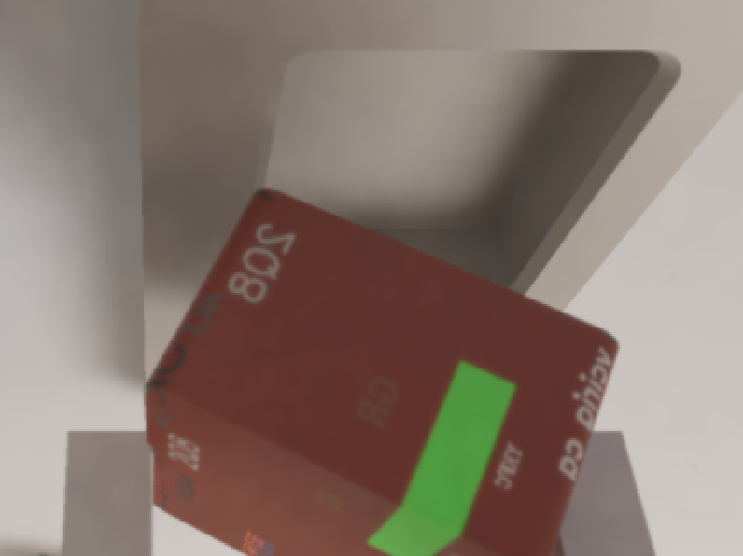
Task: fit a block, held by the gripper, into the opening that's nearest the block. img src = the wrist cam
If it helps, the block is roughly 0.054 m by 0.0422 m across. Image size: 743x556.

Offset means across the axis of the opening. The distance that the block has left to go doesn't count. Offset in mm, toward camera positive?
-5.2 mm

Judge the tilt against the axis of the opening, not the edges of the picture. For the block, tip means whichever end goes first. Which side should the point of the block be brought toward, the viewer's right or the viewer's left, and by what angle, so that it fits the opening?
The viewer's left, 28°

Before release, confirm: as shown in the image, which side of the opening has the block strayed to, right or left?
Left
